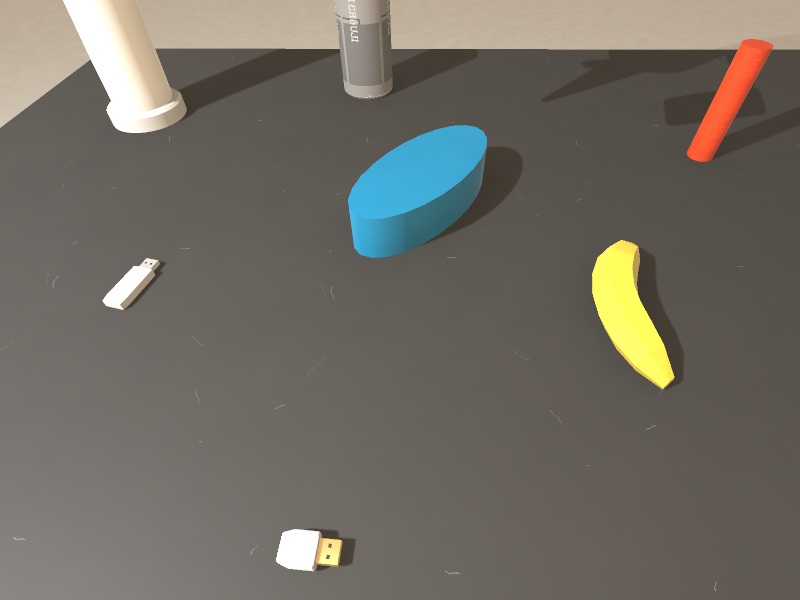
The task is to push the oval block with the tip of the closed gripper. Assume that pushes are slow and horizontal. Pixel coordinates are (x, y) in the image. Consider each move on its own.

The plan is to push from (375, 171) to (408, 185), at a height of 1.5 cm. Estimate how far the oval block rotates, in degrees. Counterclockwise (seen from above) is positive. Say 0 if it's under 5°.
0

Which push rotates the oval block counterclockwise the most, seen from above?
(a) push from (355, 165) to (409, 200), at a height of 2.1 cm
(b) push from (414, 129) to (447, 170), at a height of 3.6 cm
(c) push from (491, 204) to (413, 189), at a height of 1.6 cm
(a)

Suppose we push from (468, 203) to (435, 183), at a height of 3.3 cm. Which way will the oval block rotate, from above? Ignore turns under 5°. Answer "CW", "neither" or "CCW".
neither
